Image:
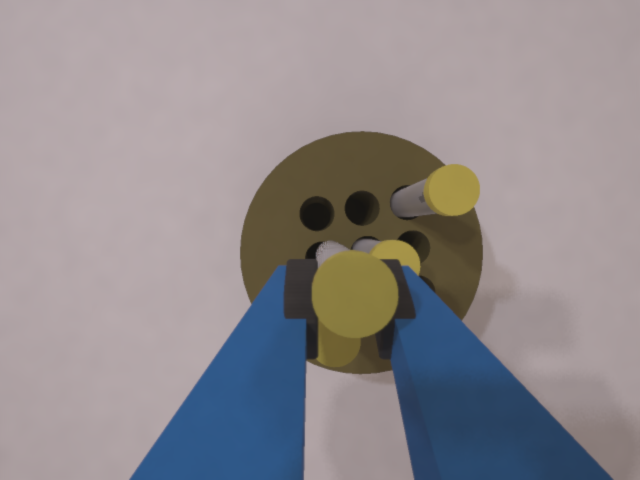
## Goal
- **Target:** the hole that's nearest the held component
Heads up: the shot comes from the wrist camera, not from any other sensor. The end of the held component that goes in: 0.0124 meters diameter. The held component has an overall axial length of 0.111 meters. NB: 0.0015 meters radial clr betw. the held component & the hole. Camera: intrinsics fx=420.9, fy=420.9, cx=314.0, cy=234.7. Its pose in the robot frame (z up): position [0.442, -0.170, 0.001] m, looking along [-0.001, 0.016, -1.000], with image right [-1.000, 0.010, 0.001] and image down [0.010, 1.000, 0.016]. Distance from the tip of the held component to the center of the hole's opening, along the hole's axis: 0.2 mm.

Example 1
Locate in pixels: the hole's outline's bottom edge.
(322, 276)

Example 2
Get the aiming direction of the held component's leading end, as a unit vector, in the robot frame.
[0.00, 0.00, -1.00]

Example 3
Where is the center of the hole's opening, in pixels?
(322, 258)

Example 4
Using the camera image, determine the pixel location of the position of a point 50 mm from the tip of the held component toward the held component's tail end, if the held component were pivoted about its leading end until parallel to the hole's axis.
(336, 264)

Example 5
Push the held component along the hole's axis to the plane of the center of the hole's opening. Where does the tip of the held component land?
(330, 254)

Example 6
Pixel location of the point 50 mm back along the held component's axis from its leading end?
(336, 264)

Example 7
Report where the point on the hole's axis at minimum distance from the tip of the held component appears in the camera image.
(322, 258)

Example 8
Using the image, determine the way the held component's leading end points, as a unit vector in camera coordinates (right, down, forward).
[0.00, -0.02, 1.00]

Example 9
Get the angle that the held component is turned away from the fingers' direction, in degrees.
27°

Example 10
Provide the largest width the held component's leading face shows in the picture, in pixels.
26 px

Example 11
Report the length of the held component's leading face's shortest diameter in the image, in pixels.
25 px

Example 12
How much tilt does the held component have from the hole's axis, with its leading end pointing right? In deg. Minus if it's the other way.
0

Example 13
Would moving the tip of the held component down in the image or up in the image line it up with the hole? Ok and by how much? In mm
down, 2 mm

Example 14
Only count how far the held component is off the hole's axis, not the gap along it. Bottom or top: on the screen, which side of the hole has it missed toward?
top

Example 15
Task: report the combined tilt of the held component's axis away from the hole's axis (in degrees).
0°
